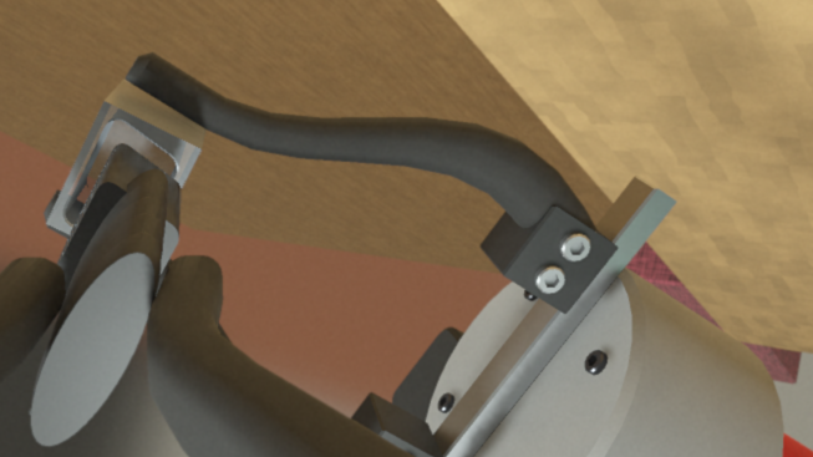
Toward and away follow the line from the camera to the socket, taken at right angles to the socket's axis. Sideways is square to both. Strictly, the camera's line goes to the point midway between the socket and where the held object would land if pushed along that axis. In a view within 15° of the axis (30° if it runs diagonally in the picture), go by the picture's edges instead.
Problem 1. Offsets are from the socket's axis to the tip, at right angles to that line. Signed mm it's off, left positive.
-2 mm
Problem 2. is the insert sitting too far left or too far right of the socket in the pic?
too far right
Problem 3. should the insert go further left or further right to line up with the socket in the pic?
further left
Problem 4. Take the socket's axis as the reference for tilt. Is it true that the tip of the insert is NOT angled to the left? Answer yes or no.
no
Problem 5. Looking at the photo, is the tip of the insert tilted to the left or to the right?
To the left.
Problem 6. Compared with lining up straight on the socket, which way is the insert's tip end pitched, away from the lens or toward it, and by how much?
Away from the lens, 2°
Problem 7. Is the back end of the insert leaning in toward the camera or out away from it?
toward
